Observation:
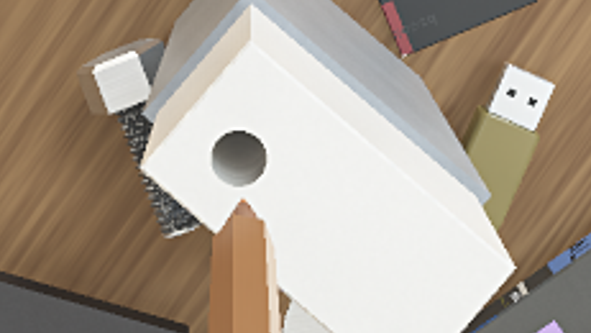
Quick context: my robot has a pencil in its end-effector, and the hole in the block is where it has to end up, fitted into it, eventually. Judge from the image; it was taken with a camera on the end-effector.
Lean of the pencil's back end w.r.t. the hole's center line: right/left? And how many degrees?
0.7° right
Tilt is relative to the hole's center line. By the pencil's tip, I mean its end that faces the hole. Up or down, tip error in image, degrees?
Up 3.7°
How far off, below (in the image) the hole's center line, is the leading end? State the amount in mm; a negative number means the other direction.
+1
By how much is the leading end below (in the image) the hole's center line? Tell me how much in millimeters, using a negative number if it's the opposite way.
+1
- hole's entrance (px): (238, 158)
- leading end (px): (243, 200)
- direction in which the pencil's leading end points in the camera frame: [-0.01, -0.06, 1.00]
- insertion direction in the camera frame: [0.00, 0.00, 1.00]
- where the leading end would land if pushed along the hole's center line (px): (244, 168)
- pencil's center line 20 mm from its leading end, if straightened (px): (241, 246)
